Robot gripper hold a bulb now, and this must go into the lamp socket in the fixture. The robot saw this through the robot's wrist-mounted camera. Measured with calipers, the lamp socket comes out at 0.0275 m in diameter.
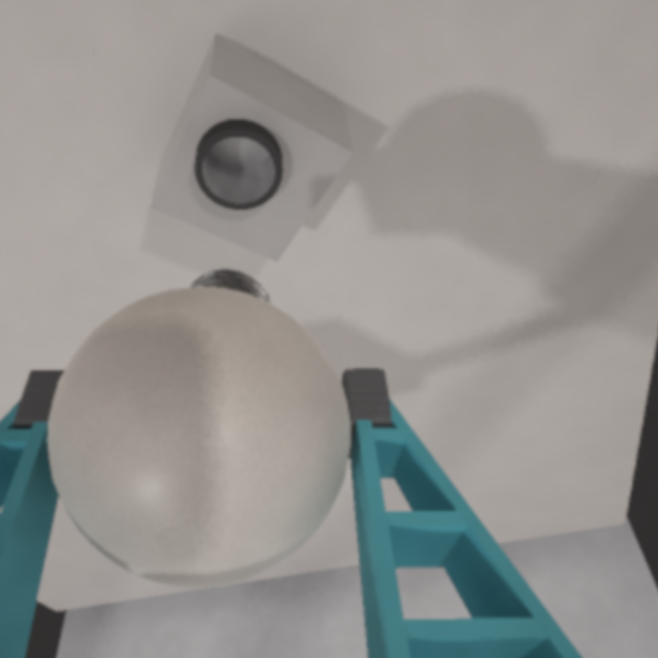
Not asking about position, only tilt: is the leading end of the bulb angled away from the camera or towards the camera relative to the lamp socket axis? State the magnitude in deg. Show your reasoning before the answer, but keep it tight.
Leading end at (227, 308)
50 mm back along its center line: (209, 406)
If it were straight, that would be at (218, 455)
The difference has a component of 39.5 px towards the camera
At about 2.57 px/mm, that's 39.5 / 2.57 = 15.4 mm
Its tail end leans asin(15.4 / 50) = 18° that way, so its leading end points away from the camera
So: 18 degrees away
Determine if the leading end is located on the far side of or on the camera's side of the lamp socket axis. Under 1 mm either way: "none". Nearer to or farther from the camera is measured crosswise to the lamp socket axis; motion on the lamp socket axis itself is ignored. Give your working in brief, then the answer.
Leading end at (227, 308), lamp socket at (238, 171)
Gap along the axis ≈ 80.3 mm
Pushed straight in, it lands at (236, 161)
Its miss has a component of 9.7 px towards the camera
Scale that way ≈ 2.43 px/mm
Offset = 9.7 / 2.43 = 4.0 mm
So: Camera's side
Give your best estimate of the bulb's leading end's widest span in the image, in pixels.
82
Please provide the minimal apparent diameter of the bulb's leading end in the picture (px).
74
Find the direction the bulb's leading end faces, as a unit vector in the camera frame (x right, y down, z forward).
[0.01, -0.53, 0.85]
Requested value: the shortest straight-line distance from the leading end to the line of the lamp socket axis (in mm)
4.1
